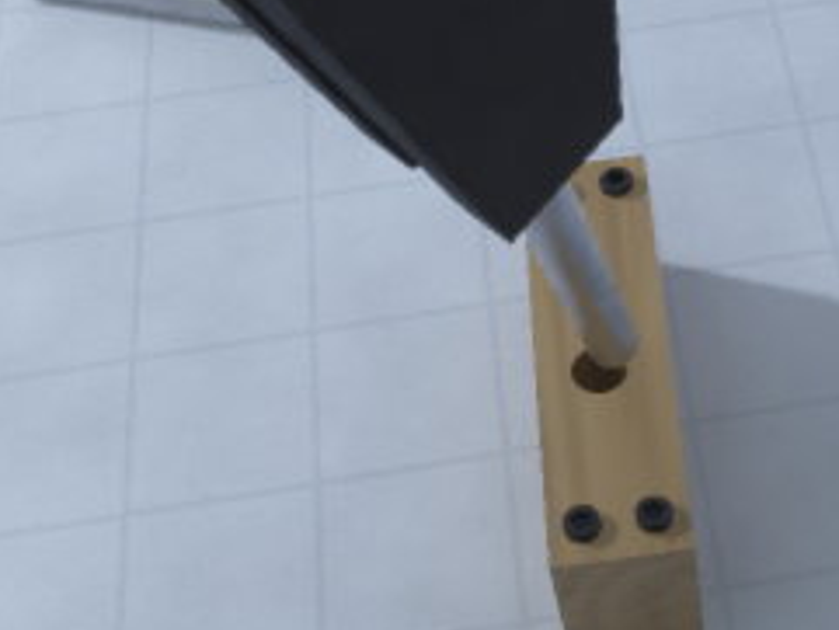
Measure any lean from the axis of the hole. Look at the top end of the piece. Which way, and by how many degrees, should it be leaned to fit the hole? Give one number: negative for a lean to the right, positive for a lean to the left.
-7°
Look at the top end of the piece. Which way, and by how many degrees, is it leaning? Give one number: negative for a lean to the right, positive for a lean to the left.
+7°
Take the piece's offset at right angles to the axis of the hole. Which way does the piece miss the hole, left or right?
right
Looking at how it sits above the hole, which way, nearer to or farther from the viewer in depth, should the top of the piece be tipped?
Away from the viewer
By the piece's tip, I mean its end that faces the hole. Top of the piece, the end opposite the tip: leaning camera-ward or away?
Camera-ward
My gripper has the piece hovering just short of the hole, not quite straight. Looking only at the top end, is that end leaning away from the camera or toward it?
Toward the camera.
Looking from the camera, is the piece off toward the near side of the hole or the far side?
Near side
